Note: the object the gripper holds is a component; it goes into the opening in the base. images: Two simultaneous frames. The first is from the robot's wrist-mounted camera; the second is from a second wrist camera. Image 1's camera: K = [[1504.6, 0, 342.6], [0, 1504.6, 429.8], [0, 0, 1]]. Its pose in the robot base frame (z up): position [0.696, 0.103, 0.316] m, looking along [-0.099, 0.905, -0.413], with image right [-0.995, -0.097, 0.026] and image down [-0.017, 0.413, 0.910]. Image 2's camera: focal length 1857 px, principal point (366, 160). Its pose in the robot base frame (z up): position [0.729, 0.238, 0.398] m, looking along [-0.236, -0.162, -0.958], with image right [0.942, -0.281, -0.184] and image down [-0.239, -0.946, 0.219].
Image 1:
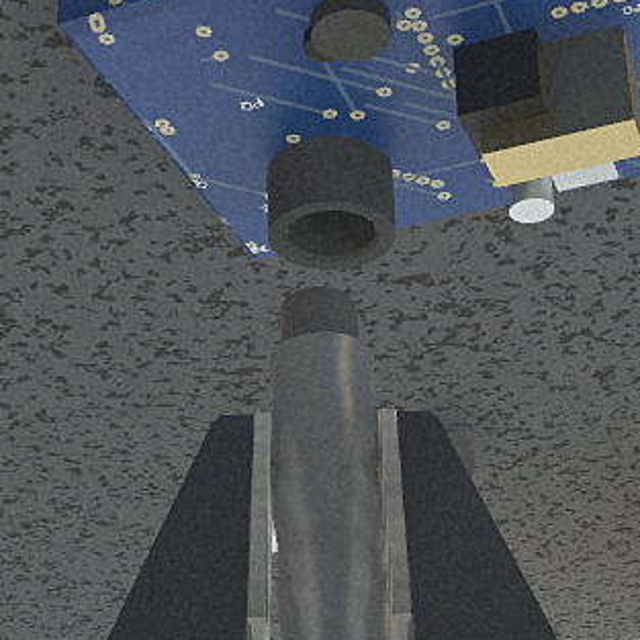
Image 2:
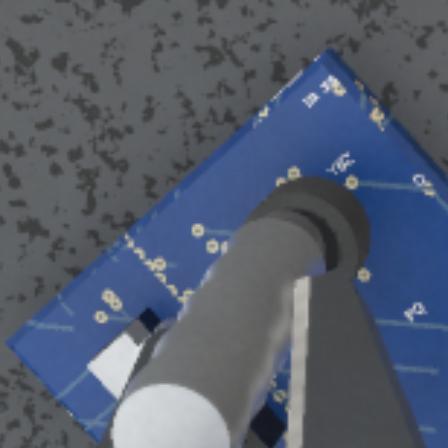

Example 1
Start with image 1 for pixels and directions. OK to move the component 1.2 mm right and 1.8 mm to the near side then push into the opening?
No. Swing the component's back end 5° to the far side, pivoting on its tip. Then make that move, and slide it straight in.
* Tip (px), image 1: (318, 307)
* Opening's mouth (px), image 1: (331, 236)
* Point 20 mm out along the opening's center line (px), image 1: (337, 464)
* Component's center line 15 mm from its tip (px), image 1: (326, 472)
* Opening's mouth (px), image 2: (297, 252)
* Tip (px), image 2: (287, 245)
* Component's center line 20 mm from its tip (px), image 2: (227, 345)
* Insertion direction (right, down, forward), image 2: [0.18, -0.22, 0.96]
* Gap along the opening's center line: 5.5 mm
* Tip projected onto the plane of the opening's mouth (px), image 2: (302, 228)
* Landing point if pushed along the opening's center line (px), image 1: (317, 249)
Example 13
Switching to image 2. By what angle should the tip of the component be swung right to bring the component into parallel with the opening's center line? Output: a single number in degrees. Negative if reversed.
+1
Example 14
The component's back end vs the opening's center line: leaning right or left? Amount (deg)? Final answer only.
1° right
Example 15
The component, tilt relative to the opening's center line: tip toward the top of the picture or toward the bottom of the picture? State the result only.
Up
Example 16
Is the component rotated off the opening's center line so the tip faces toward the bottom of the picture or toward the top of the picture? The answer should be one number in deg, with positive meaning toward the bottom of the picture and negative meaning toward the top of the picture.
-5
